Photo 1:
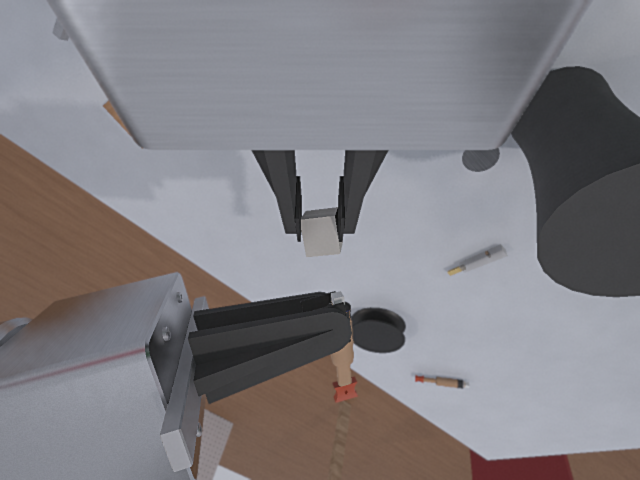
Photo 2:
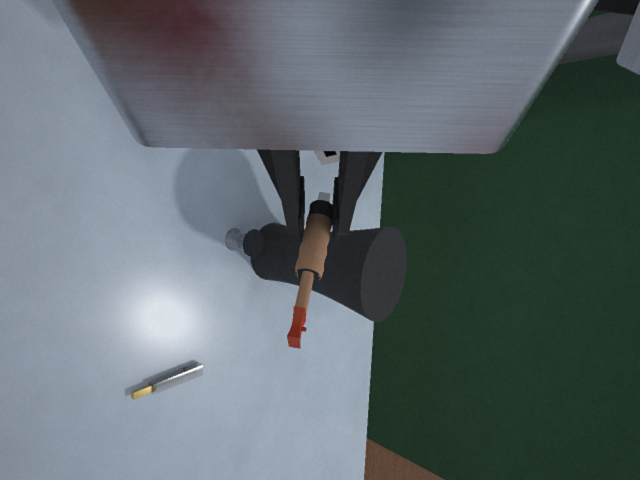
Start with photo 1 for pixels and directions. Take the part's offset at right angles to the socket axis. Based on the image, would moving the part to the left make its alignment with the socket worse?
No

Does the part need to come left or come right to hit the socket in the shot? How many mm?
Left, 2.5 mm

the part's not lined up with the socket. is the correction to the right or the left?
to the left

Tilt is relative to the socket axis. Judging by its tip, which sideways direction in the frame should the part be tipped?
Left

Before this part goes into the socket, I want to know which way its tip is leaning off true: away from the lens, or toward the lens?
Toward the lens

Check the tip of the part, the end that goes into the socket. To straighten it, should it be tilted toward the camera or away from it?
Away from it

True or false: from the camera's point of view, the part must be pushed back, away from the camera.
False
